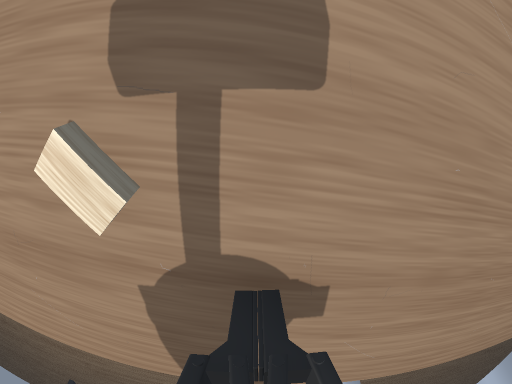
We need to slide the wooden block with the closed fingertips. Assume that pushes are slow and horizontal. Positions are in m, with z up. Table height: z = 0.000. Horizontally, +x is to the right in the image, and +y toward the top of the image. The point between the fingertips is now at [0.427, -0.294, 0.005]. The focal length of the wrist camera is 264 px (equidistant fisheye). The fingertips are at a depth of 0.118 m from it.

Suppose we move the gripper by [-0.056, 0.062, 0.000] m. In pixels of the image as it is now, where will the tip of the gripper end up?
[112, 181]

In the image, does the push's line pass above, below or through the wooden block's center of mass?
Above it

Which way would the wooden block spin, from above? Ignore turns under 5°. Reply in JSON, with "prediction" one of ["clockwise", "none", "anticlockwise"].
{"prediction": "anticlockwise"}
